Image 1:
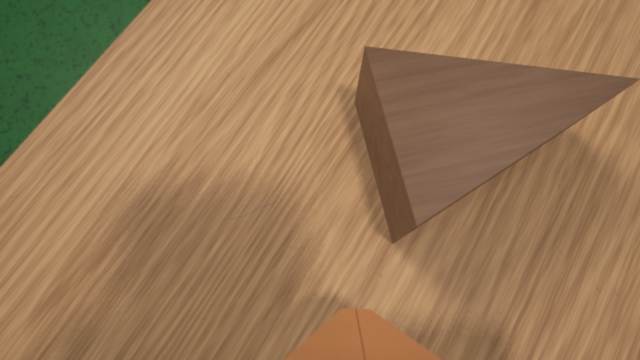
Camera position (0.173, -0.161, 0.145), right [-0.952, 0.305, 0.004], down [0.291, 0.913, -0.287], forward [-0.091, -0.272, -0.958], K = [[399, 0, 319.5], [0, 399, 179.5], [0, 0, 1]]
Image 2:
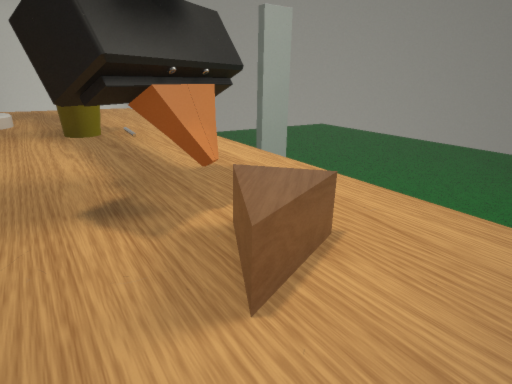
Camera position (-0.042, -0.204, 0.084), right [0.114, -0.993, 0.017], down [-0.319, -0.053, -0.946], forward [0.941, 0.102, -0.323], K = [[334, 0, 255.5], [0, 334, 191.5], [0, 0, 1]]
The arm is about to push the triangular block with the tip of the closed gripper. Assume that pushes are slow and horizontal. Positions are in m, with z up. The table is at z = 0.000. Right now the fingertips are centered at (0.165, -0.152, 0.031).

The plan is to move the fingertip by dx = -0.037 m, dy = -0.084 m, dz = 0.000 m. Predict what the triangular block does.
It slides, and turns clockwise by about 15° (seen from above).
